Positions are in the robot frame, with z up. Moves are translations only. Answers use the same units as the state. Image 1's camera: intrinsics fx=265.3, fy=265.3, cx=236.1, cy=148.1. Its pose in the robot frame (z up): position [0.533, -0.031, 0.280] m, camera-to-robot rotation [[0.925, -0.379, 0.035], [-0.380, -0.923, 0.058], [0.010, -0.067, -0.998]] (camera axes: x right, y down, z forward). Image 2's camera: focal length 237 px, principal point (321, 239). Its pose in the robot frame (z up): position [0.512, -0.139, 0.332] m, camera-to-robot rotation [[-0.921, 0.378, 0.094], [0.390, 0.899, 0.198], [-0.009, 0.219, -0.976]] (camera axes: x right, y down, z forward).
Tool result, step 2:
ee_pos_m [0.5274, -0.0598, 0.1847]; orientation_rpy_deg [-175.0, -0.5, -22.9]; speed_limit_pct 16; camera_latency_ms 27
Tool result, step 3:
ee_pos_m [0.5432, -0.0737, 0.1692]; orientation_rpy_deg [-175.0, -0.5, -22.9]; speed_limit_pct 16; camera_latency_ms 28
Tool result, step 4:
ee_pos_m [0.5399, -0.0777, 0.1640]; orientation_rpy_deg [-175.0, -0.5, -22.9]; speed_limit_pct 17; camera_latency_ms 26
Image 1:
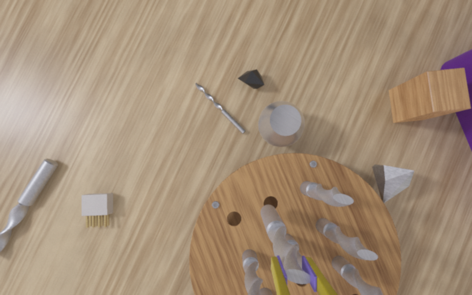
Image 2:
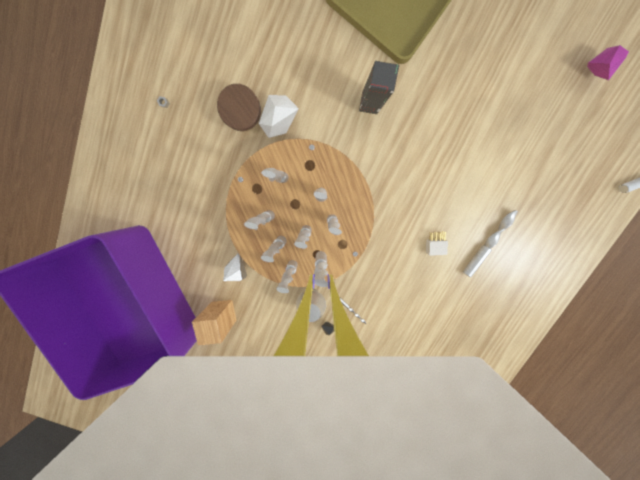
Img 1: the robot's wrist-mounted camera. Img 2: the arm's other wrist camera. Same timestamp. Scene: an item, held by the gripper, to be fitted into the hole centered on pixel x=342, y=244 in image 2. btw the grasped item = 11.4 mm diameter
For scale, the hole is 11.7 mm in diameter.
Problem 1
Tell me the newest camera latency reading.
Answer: 26 ms
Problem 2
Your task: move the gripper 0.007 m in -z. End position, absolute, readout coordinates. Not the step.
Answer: [0.5399, -0.0777, 0.1570]
